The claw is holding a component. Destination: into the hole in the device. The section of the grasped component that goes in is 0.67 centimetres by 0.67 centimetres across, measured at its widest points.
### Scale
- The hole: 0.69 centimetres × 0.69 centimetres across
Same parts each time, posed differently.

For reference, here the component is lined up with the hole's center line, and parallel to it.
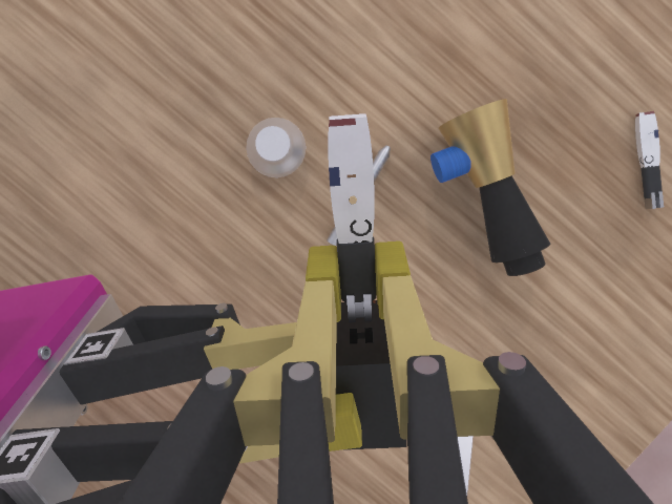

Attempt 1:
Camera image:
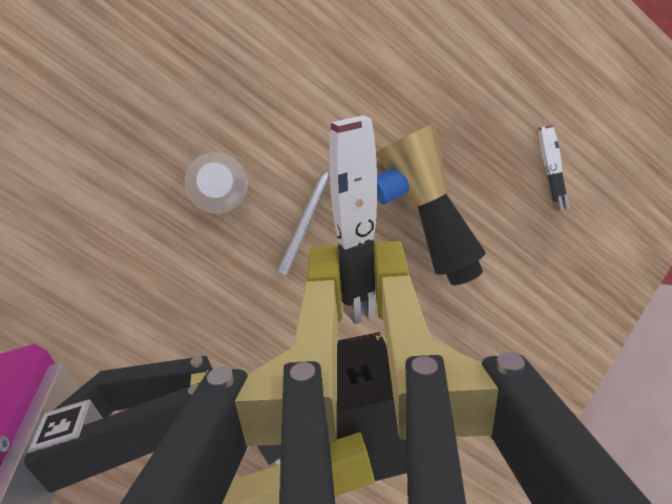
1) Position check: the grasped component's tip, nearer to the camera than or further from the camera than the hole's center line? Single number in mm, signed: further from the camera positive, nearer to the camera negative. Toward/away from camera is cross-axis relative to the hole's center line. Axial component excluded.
3.2

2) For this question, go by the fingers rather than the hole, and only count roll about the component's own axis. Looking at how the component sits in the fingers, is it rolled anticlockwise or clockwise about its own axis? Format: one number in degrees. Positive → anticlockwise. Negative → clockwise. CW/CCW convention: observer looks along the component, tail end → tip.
29
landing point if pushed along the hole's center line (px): [362, 366]

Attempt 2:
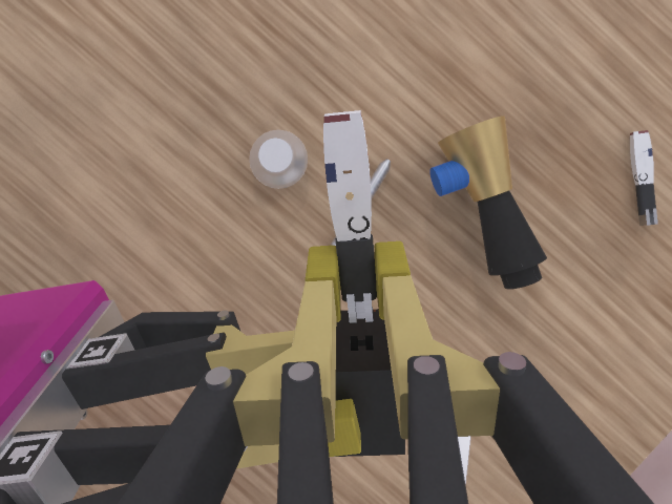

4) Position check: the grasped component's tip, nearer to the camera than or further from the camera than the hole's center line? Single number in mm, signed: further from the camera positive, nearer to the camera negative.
-2.3

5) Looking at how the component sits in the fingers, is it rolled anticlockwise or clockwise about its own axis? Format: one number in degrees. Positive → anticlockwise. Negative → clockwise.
-2
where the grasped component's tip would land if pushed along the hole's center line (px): [362, 347]

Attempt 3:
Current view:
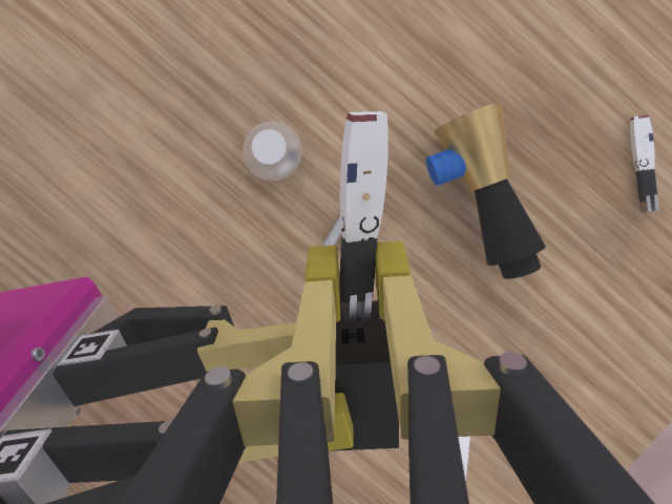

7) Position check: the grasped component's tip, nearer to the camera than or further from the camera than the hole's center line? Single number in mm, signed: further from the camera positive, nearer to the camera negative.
-1.0

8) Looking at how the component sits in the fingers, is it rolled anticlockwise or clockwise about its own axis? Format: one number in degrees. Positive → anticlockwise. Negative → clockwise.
22
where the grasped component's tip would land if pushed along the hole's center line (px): [356, 337]

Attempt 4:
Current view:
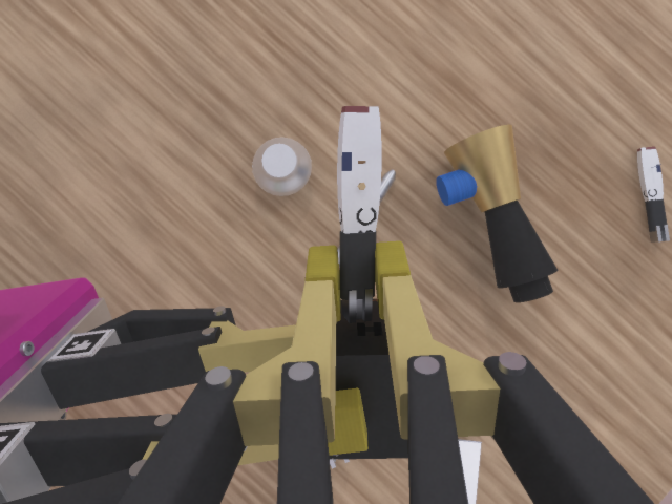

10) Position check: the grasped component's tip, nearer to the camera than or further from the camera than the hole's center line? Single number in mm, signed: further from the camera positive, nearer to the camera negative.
2.1

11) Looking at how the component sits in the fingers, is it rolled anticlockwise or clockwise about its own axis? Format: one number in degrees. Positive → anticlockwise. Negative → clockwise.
17
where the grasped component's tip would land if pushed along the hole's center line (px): [356, 325]

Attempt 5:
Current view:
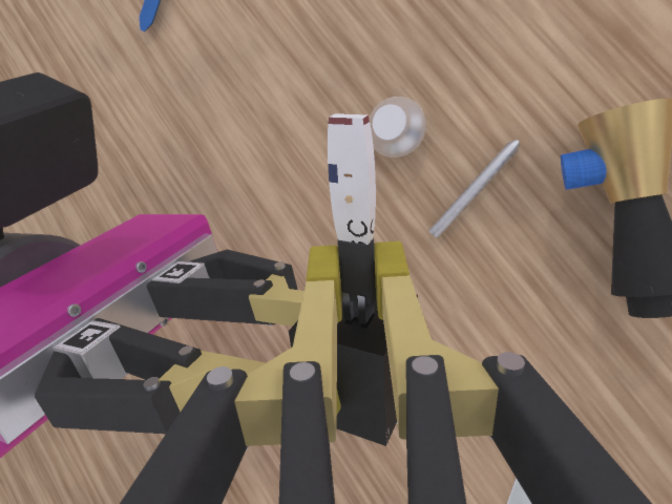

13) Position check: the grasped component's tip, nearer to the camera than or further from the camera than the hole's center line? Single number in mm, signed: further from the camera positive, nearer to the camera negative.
0.1

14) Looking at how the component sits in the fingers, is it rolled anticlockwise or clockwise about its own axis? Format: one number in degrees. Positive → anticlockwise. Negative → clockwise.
-25
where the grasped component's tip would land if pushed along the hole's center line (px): [359, 318]

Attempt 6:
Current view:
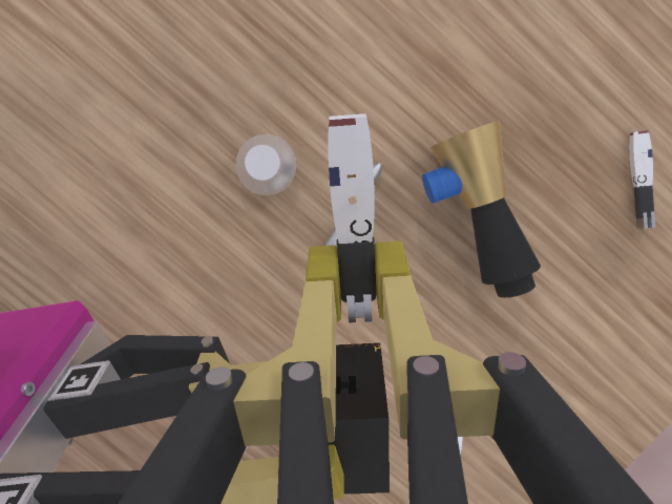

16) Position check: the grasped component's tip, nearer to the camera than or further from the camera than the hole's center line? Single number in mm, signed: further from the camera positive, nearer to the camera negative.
8.1

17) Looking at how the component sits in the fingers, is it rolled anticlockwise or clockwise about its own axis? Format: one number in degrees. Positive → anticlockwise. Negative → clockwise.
0
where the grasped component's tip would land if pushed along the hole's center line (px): [362, 364]

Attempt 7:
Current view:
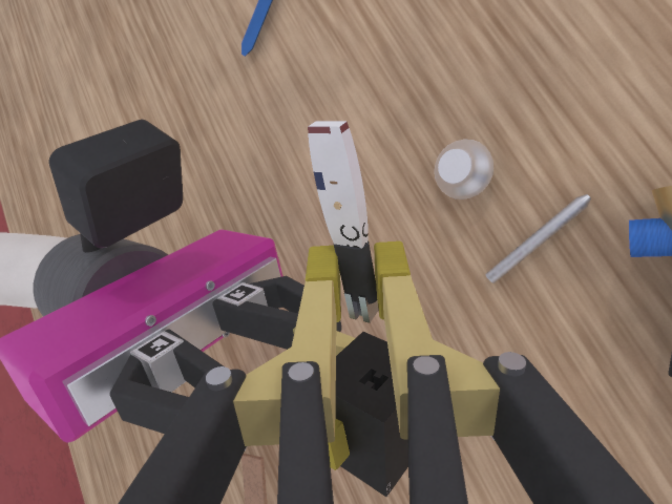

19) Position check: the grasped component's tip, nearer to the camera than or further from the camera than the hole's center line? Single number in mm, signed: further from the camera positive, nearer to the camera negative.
0.2

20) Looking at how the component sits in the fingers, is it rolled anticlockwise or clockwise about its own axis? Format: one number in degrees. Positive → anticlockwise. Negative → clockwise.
-30
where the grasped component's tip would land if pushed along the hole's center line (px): [368, 379]
